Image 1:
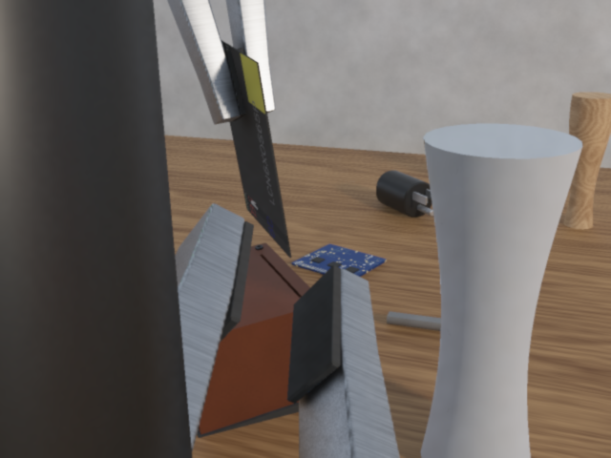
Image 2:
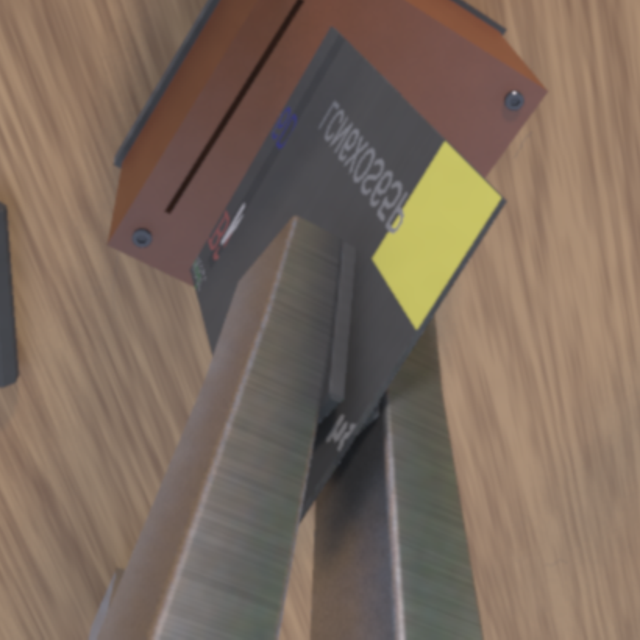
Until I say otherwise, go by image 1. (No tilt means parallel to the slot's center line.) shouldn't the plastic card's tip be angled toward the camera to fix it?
yes

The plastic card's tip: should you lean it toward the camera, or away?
toward

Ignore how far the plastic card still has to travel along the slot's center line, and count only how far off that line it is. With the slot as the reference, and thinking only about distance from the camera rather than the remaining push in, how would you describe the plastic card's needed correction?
Further from the camera

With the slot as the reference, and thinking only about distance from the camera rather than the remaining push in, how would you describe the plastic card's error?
Closer to the camera than the target

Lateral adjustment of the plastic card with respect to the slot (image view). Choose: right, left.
Right

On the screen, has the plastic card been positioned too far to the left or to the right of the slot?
It has been positioned too far to the left.

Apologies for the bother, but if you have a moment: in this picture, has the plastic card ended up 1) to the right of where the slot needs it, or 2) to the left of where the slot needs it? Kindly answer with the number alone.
2

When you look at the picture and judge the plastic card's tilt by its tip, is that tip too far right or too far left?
The tip is too far right.

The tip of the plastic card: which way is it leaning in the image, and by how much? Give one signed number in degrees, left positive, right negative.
-3°

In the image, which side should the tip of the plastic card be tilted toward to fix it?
Left
